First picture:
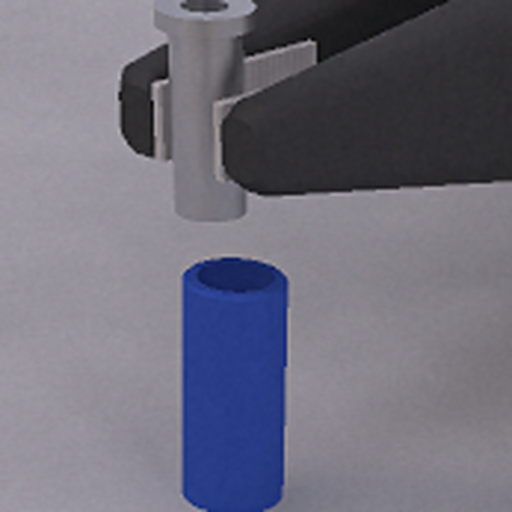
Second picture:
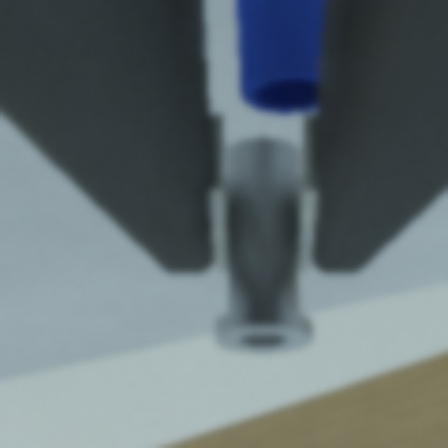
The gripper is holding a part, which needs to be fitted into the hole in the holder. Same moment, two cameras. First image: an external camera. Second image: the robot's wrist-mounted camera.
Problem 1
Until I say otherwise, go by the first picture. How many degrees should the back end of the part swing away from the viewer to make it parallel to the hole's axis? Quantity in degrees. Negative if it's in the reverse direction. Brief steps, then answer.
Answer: If it were straight, the part would be seen about 69° from end-on
It's seen about 71° from end-on
Its back end leans 71 - 69 = 2° away from the viewer, so its leading end points toward the viewer
Answer: -2
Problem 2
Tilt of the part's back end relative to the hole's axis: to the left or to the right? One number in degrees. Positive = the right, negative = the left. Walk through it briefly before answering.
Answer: Leading end at (210, 210)
20 mm back along its center line: (205, 30)
If it were straight, that would be at (212, 32)
The difference has a component of 7.2 px to the left
At about 9.41 px/mm, that's 7.2 / 9.41 = 0.8 mm
Its back end leans asin(0.8 / 20) = 2° that way, so its leading end points to the right
Answer: -2
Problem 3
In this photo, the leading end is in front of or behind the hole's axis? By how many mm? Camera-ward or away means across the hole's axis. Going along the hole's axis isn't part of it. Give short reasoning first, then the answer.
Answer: The first picture: leading end at (210, 210), hole at (235, 276)
The second picture: leading end at (262, 151), hole at (290, 95)
Let g be the gap along the axis, d the offset away from the first picture's camera, and s the offset to the right in the first picture
s ≈ -2.8 mm
In the first picture it looks 7.2 mm out along the axis: 0.92 g + 0.39 d = 7.2
In the second picture it looks 6.2 mm out along the axis: 0.9 g - 0.32 d - 0.29 s = 6.2
Solving: g = 6.8 mm, d = 2.4 mm
Answer: 2.4 mm behind
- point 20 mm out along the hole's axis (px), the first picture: (237, 103)
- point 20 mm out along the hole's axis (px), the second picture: (301, 256)
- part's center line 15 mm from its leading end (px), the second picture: (263, 274)
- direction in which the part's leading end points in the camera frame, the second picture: [-0.03, -0.95, 0.31]
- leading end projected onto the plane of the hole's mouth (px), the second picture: (259, 98)
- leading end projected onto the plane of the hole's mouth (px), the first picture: (210, 267)
